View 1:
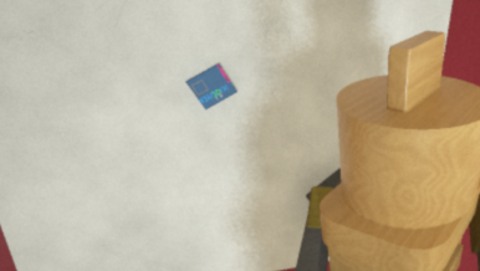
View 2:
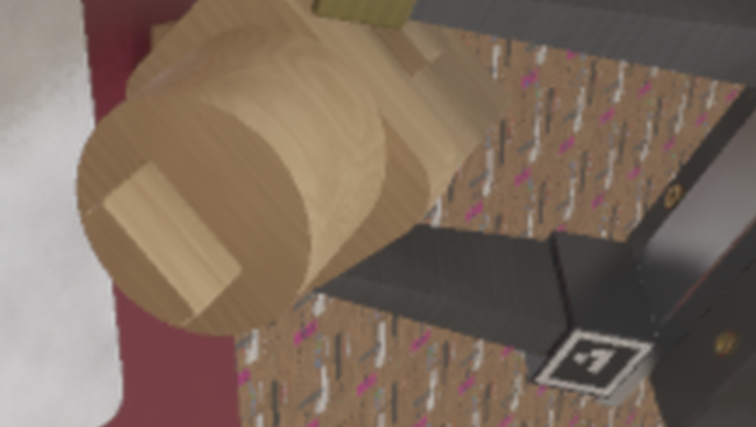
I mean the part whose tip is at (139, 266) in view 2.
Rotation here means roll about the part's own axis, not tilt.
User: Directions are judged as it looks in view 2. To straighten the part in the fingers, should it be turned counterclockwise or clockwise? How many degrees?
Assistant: 26 deg counterclockwise

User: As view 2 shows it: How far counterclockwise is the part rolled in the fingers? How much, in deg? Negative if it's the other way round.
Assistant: -26

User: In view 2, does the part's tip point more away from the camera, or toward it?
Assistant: Toward
